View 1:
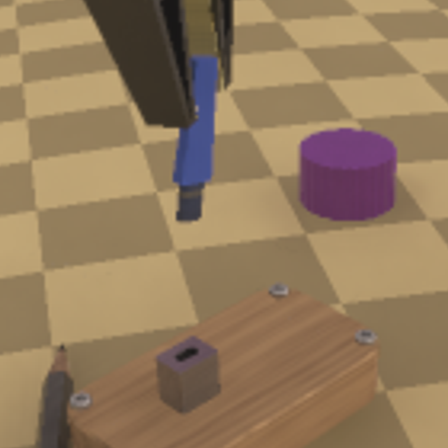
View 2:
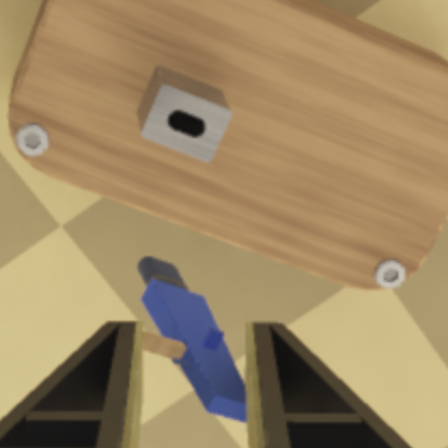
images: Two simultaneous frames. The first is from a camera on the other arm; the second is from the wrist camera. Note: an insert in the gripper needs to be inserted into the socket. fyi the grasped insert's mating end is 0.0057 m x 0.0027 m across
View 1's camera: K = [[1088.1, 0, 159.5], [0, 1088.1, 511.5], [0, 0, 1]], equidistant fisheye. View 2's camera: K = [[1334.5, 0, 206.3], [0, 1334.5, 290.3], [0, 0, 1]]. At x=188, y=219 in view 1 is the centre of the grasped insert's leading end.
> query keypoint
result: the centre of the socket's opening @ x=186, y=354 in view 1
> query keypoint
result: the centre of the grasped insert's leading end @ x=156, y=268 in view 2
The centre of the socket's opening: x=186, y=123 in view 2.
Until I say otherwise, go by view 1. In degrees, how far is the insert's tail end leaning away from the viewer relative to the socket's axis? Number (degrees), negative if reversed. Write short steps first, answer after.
If it were straight, the insert would be seen about 61° from end-on
It's seen about 68° from end-on
Its tail end leans 68 - 61 = 7° away from the viewer, so its tip points toward the viewer
Answer: 7
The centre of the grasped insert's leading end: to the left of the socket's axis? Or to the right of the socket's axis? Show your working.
Tip at x=188, y=219, socket at x=186, y=354
Gap along the axis ≈ 41.0 mm
Pushed straight in, it lands at x=200, y=379
Its miss has a component of 12.1 px to the right
Scale that way ≈ 4.4 px/mm
Offset = 12.1 / 4.4 = 2.7 mm
Answer: right
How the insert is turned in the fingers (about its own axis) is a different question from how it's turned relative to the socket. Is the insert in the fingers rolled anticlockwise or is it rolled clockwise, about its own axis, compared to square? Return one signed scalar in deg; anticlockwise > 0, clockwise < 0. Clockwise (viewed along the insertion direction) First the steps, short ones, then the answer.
Across its tip, its midline runs from x=177, y=221 to x=199, y=216
Square in the fingers, that would run from x=182, y=223 to x=194, y=214
So it's rolled about 27° clockwise
Answer: -27
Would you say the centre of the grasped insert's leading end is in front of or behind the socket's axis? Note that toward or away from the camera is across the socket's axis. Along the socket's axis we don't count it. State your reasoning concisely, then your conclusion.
View 1: tip at x=188, y=219, socket at x=186, y=354
View 2: tip at x=156, y=268, socket at x=186, y=123
Let g be the gap along the axis, d the offset away from view 1's camera, and s the offset to the right in view 1
s ≈ 2.7 mm
In view 1 it looks 27.3 mm out along the axis: 0.81 g + 0.59 d = 27.3
In view 2 it looks -9.5 mm across the axis (right is positive): 0.98 d + 0.18 s = -9.5
Solving: g = 41.1 mm, d = -10.2 mm
Answer: in front
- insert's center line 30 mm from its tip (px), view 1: x=201, y=76
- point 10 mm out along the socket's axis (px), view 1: x=183, y=318
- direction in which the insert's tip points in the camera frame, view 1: [-0.07, 0.79, 0.61]
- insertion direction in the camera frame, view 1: [0.08, 0.71, 0.69]
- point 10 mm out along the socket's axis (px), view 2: x=192, y=142
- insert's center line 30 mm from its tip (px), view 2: x=221, y=390
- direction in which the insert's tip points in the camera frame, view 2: [-0.27, -0.46, 0.84]
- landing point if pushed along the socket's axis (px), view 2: x=138, y=169
